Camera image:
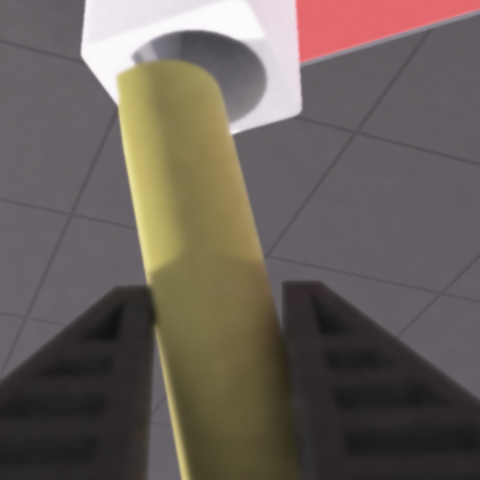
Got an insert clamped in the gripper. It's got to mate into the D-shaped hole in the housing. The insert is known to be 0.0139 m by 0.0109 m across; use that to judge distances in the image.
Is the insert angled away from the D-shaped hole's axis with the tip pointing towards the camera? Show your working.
If it were straight, the insert would be seen about 48° from end-on
It's seen about 47° from end-on
Its back end leans 48 - 47 = 1° towards the camera, so its tip points away from the camera
Answer: no

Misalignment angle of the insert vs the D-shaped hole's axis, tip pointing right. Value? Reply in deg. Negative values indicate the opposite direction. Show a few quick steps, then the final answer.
Tip at [156, 108]
30 mm back along its center line: [207, 351]
If it were straight, that would be at [147, 359]
The difference has a component of 59.5 px right
At about 11.19 px/mm, that's 59.5 / 11.19 = 5.3 mm
Its back end leans asin(5.3 / 30) = 10° that way, so its tip points left
Answer: -10

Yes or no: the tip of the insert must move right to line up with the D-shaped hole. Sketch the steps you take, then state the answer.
Tip at [156, 108], D-shaped hole at [195, 82]
Gap along the axis ≈ 2.8 mm
Pushed straight in, it lands at [157, 89]
Its miss has a component of 37.2 px left
Scale that way ≈ 9.46 px/mm
Offset = 37.2 / 9.46 = 3.9 mm
Answer: yes

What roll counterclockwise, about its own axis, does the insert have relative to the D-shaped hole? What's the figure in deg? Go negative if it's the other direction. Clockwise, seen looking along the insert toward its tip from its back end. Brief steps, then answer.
Across its tip, its midline runs from [105, 115] to [208, 101]
Matched to the D-shaped hole, that would run from [111, 128] to [203, 87]
So it's rolled about 22° clockwise
Answer: -22

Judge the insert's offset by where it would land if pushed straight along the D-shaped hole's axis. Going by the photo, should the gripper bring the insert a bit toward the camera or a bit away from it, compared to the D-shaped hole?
A bit toward the camera, 1.2 mm.

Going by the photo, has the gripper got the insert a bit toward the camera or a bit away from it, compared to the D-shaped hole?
A bit away from the camera, 1.2 mm.
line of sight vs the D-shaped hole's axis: 46 degrees
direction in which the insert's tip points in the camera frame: [-0.19, -0.81, 0.56]
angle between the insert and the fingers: 29 degrees
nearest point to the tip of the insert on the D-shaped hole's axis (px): [194, 101]
